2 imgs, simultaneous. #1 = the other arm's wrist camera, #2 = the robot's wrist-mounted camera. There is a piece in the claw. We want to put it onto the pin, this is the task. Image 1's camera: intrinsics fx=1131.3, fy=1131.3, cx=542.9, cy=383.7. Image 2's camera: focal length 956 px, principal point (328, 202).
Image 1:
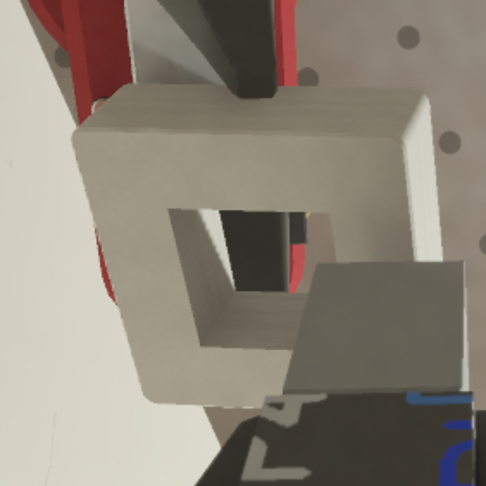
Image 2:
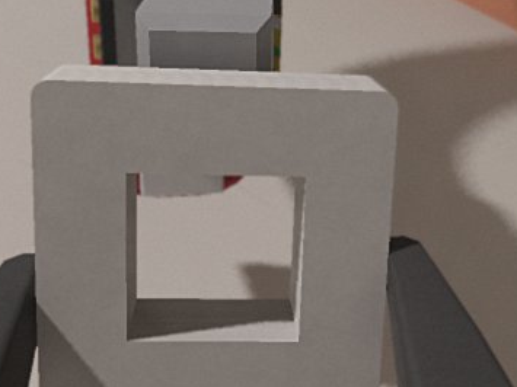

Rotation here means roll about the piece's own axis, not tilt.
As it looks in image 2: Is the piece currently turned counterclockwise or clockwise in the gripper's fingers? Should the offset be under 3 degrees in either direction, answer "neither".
Clockwise
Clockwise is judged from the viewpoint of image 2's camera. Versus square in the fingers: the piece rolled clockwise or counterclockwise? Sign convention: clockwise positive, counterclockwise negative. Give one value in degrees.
+5
